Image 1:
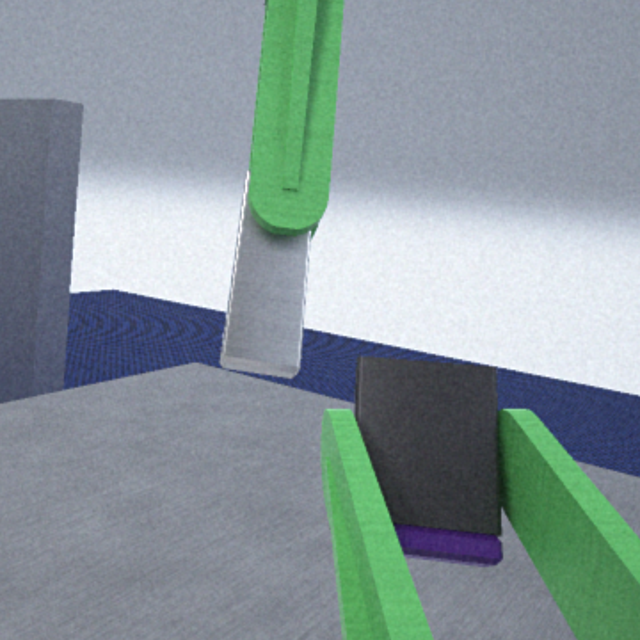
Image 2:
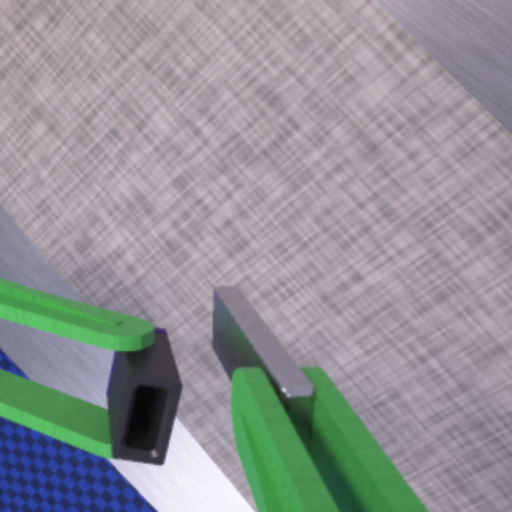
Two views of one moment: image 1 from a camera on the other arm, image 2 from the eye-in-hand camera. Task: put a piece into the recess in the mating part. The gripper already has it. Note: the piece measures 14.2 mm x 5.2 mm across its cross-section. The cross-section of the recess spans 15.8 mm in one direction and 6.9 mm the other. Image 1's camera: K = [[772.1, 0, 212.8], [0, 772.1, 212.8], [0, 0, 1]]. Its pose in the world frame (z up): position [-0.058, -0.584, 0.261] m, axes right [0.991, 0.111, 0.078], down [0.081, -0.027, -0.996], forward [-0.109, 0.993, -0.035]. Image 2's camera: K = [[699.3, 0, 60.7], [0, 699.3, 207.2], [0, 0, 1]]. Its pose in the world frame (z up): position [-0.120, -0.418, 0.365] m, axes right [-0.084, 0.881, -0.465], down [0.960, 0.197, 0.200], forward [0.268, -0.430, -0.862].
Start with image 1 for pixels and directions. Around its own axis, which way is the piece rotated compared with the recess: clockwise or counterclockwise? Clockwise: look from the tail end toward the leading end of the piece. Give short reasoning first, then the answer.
Across its leading end, its midline runs from (223, 365) to (294, 376)
Matched to the recess, that would run from (223, 367) to (294, 373)
So it's rolled about 11° counterclockwise
So: Counterclockwise
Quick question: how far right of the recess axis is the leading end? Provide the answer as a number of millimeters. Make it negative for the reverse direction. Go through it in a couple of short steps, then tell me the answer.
Leading end at (258, 370), recess at (422, 370)
Gap along the axis ≈ 0.4 mm
Pushed straight in, it lands at (258, 372)
Its miss has a component of 163.1 px left
Scale that way ≈ 5.98 px/mm
Offset = 163.1 / 5.98 = 27.3 mm
So: -27.3
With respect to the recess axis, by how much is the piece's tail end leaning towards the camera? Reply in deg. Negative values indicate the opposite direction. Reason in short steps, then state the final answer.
Leading end at (258, 370)
20 mm back along its center line: (269, 270)
If it were straight, that would be at (268, 267)
The difference has a component of 2.8 px away from the camera
At about 1.95 px/mm, that's 2.8 / 1.95 = 1.4 mm
Its tail end leans asin(1.4 / 20) = 4° that way, so its leading end points towards the camera
So: -4
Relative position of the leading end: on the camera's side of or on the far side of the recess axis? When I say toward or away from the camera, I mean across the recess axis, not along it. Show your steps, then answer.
Image 1: leading end at (258, 370), recess at (422, 370)
Image 2: leading end at (223, 315), recess at (146, 421)
Let g be the gap along the axis, d the offset away from image 1's camera, and s the offset to the right in image 1
s ≈ -27.3 mm
In image 1 it looks -1.7 mm out along the axis: 0.97 g - 0.25 d - 0.03 s = -1.7
In image 2 it looks 19.6 mm across the axis (right is positive): 0.94 d - 0.33 s = 19.6
Solving: g = 0.3 mm, d = 11.3 mm
So: Far side
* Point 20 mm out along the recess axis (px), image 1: (423, 255)
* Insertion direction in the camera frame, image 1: [-0.12, 0.90, -0.42]
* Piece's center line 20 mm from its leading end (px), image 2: (254, 363)
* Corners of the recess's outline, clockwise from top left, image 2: (138, 387), (169, 392), (154, 455), (124, 450)
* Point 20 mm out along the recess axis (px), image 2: (157, 480)
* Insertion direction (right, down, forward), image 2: [0.02, -0.27, 0.96]
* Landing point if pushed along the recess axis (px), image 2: (223, 314)
